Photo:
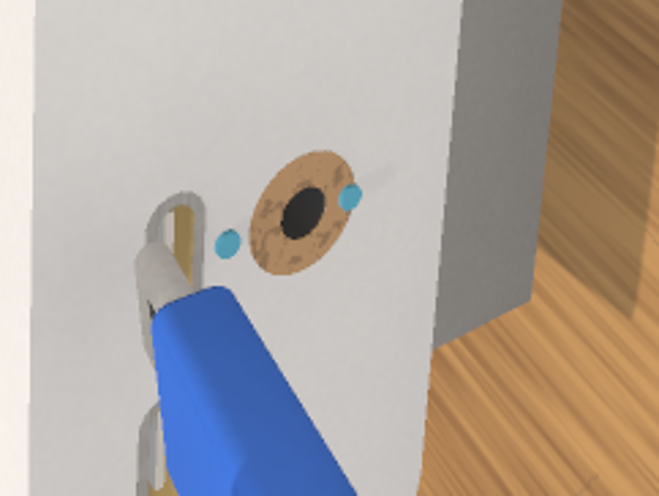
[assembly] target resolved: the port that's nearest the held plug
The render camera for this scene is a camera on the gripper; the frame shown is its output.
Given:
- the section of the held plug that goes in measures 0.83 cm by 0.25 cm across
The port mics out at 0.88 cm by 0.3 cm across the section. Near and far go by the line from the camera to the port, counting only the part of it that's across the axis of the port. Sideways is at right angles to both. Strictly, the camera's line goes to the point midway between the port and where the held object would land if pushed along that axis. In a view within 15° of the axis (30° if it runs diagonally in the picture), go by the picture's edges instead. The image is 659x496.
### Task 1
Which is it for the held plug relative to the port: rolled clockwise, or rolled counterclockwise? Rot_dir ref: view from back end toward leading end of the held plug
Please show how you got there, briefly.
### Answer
Across its leading end, its midline runs from (137, 303) to (173, 289)
Matched to the port, that would run from (137, 301) to (173, 292)
So it's rolled about 7° counterclockwise
Final answer: counterclockwise
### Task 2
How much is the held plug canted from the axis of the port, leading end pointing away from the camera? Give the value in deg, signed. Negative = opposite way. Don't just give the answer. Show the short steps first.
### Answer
If it were straight, the held plug would be seen about 49° from end-on
It's seen about 43° from end-on
Its back end leans 49 - 43 = 6° closer to the camera, so its leading end points farther from the camera
Final answer: 6
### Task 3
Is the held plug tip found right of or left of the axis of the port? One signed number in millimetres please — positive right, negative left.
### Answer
-2.2
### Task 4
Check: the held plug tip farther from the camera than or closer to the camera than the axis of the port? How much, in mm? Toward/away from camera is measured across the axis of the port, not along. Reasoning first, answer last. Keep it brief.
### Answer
Leading end at (155, 296), port at (174, 262)
Gap along the axis ≈ 3.4 mm
Pushed straight in, it lands at (130, 264)
Its miss has a component of 30.3 px closer to the camera
Scale that way ≈ 10.58 px/mm
Offset = 30.3 / 10.58 = 2.9 mm
Final answer: closer, 2.9 mm
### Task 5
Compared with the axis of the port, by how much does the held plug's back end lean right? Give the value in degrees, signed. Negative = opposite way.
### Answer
-7
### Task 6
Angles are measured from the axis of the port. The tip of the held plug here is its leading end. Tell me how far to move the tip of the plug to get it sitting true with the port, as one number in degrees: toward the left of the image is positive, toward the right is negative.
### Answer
7°
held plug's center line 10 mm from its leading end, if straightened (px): (242, 409)
